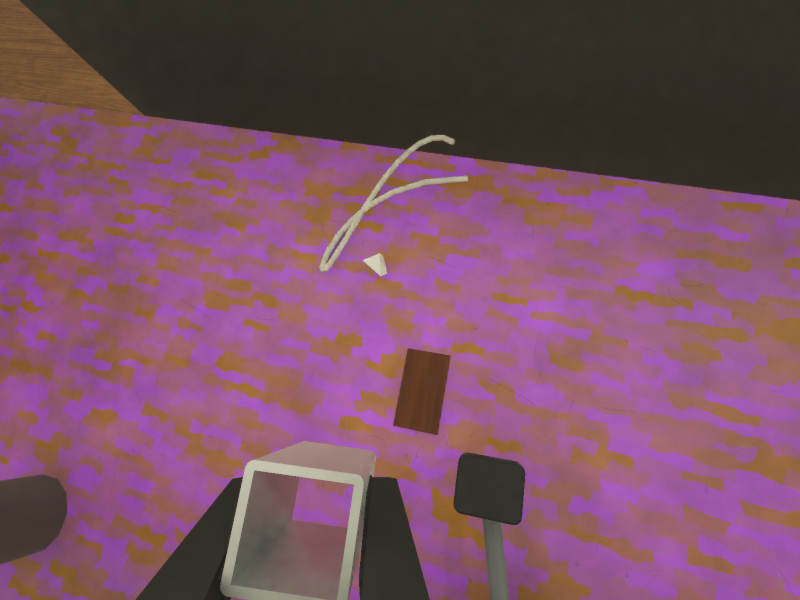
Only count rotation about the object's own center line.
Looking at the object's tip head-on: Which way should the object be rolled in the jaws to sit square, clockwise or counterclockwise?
Clockwise

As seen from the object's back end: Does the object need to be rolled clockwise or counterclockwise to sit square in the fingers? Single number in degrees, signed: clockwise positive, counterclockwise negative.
-7.5

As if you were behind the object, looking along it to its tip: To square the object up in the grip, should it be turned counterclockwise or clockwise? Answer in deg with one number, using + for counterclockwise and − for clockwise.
7.5

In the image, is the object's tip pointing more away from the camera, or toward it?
Away
